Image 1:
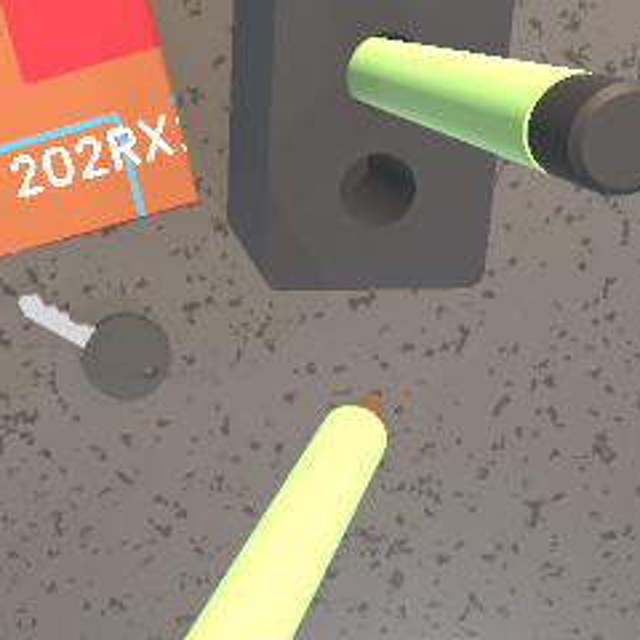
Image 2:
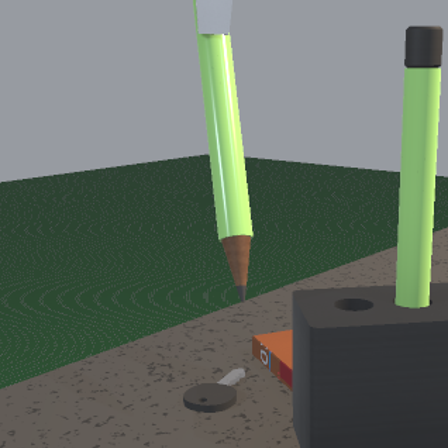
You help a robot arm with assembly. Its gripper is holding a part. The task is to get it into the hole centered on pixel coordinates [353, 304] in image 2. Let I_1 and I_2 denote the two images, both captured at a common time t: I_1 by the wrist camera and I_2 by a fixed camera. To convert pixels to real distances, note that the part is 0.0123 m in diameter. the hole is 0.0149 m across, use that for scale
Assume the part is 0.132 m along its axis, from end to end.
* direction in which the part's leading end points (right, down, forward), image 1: [0.43, -0.35, 0.83]
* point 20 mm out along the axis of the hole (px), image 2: (354,251)
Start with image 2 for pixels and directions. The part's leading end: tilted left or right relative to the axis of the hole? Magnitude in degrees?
right, 7°
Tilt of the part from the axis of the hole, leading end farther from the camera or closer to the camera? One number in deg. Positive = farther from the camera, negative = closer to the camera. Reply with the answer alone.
-25
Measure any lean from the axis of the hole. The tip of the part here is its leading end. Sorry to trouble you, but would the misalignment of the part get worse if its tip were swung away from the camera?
No
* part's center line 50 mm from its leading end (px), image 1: (316,501)
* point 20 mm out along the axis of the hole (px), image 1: (406,210)
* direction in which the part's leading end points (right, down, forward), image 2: [0.12, 0.98, -0.13]
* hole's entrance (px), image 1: (377,191)
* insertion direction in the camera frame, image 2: [0.00, 0.95, 0.30]
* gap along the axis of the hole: 4.0 mm
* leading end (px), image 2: (243,301)
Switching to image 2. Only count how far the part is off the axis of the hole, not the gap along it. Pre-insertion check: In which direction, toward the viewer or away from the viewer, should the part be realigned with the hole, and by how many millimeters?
Away from the viewer, 8.8 mm
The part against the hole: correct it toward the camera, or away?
away
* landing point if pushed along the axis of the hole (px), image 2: (243,312)
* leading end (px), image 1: (378,392)
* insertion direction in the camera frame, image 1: [-0.01, -0.33, 0.94]
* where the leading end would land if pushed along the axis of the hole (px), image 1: (373,385)
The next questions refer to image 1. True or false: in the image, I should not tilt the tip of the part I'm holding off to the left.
False
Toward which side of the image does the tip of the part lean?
Right
